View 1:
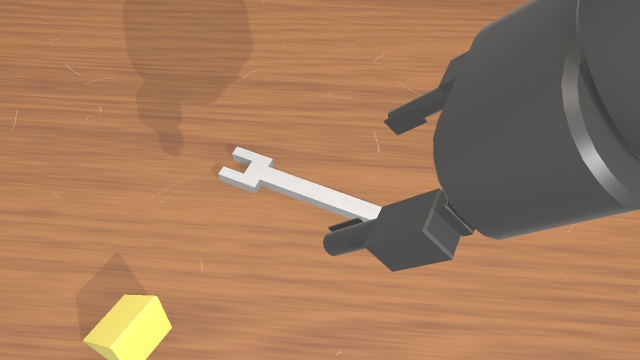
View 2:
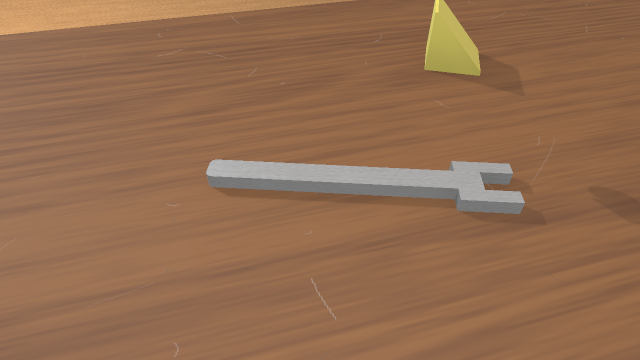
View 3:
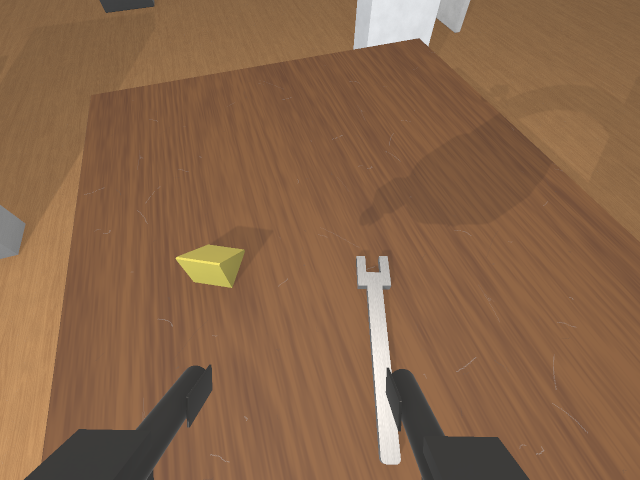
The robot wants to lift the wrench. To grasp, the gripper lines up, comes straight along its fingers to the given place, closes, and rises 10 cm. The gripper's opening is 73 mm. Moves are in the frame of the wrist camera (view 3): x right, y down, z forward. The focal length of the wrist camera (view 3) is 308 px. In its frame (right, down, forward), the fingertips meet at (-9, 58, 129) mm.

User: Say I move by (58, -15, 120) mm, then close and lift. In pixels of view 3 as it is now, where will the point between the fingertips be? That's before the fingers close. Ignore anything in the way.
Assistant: (380, 293)

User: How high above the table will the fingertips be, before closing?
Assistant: 27 mm

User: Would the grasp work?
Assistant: No

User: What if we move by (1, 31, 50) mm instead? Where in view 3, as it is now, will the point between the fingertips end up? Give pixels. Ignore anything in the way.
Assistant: (307, 392)

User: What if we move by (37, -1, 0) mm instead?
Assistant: (385, 376)

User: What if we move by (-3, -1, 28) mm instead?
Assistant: (296, 351)

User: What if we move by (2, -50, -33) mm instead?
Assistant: (298, 267)
